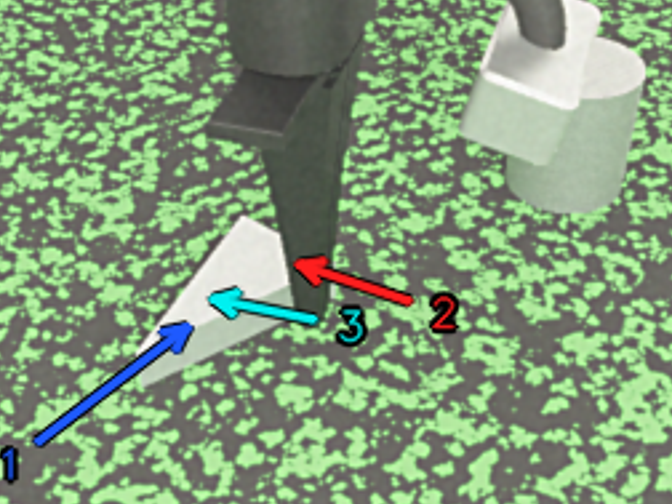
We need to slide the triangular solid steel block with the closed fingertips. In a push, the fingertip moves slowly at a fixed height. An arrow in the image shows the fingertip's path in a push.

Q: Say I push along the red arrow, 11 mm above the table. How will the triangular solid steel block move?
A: It slides, and turns counterclockwise by about 15° (seen from above).
